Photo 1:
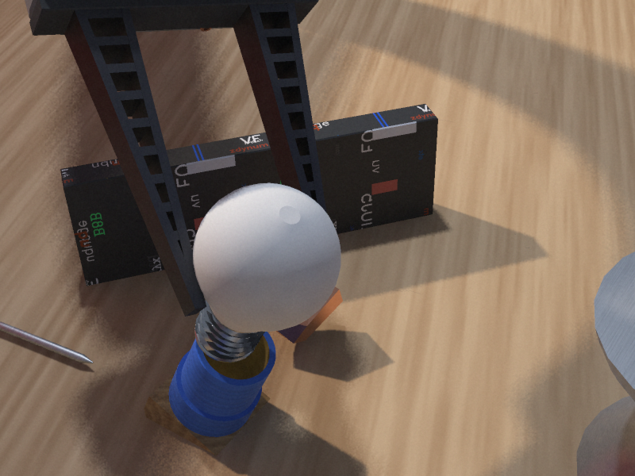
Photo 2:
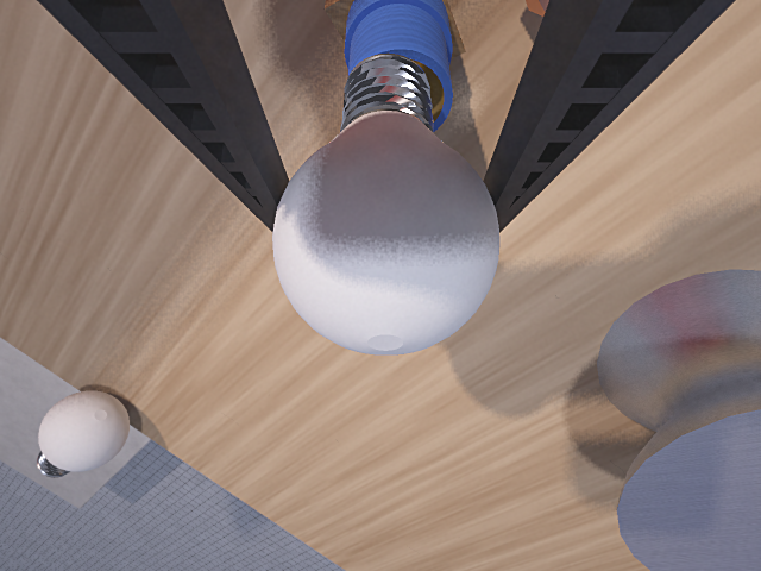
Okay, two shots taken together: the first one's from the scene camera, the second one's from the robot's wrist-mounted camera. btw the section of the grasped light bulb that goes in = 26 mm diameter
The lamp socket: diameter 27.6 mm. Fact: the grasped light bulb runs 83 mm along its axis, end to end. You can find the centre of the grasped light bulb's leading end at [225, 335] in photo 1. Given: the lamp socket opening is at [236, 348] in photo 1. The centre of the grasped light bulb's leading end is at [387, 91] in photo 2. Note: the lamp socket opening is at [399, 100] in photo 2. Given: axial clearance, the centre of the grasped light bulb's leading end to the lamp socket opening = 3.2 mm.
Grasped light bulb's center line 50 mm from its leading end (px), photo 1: [261, 268]
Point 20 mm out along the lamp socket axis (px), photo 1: [249, 322]
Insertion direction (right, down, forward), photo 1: [-0.32, 0.58, 0.75]
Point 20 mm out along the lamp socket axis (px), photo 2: [400, 142]
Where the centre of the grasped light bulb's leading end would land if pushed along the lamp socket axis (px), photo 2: [387, 85]
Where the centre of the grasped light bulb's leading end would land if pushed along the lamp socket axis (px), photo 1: [223, 339]
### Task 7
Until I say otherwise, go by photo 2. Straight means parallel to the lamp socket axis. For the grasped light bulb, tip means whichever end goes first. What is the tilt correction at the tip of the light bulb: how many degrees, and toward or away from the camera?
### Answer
2.2° away from the camera
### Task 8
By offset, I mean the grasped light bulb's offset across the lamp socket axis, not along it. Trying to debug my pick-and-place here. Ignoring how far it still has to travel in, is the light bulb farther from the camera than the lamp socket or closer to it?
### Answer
Closer
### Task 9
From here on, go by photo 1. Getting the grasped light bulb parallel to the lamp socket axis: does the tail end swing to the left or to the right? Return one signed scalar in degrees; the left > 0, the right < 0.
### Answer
1.3
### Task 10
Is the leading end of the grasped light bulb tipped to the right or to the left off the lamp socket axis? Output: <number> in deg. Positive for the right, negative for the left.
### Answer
-1.3
